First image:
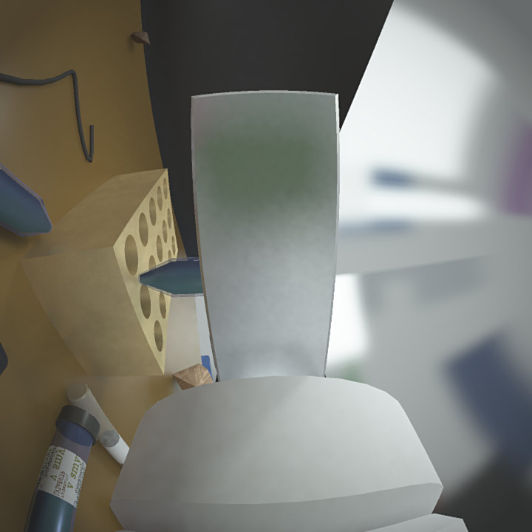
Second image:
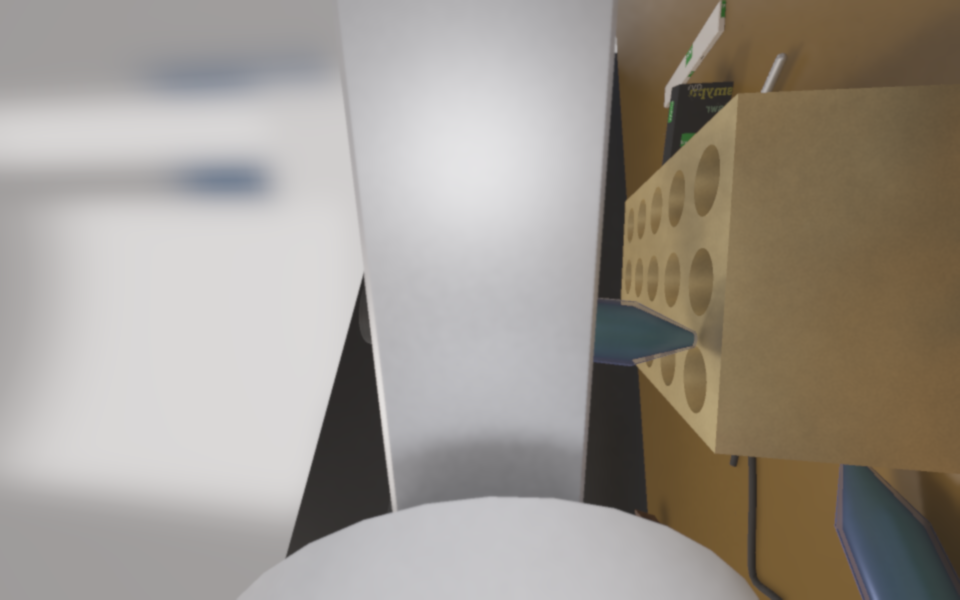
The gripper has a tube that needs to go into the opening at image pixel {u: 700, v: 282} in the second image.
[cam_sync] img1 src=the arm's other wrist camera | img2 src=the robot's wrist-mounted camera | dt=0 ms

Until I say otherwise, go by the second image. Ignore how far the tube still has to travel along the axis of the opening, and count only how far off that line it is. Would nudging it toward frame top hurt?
No
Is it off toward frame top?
No
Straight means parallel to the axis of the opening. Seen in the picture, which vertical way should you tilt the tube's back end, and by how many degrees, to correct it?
Down, 3°
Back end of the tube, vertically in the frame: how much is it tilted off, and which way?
3°, up
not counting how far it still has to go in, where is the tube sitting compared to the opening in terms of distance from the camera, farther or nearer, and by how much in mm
nearer, 2 mm
